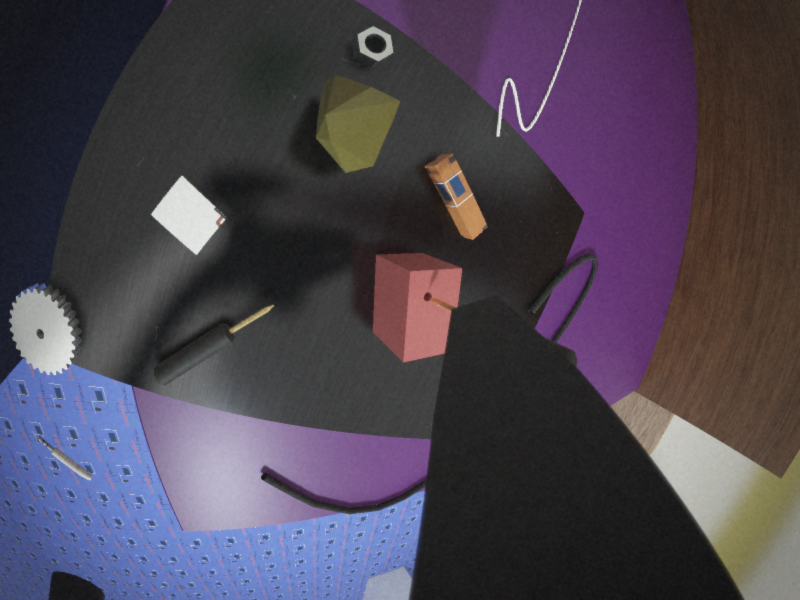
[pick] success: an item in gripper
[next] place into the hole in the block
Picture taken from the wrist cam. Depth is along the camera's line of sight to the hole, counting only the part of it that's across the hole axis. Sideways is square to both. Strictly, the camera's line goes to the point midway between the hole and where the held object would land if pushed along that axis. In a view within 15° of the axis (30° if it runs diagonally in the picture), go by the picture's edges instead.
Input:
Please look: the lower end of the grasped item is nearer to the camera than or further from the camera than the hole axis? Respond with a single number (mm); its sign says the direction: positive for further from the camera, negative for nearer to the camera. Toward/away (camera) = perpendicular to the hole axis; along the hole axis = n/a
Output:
-0.9
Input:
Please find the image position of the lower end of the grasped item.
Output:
x=429, y=298
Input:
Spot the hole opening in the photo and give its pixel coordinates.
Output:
x=427, y=296
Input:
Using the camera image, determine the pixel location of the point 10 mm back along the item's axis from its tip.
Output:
x=442, y=304
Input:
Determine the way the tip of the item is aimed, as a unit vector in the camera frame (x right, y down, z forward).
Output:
[-0.53, -0.30, 0.79]
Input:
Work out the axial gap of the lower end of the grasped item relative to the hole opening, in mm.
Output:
3.1
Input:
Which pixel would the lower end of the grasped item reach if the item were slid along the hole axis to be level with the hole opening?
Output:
x=426, y=296
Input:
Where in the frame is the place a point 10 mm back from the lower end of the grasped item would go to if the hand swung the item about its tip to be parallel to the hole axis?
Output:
x=441, y=304
